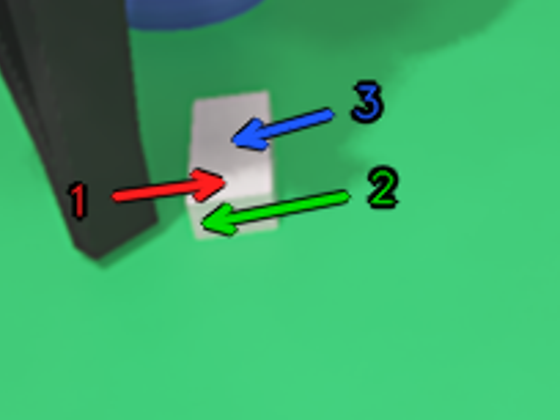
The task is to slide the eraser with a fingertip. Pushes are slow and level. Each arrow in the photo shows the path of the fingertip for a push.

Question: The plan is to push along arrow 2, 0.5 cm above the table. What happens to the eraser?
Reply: It slides, and turns clockwise by about 35° (seen from above).
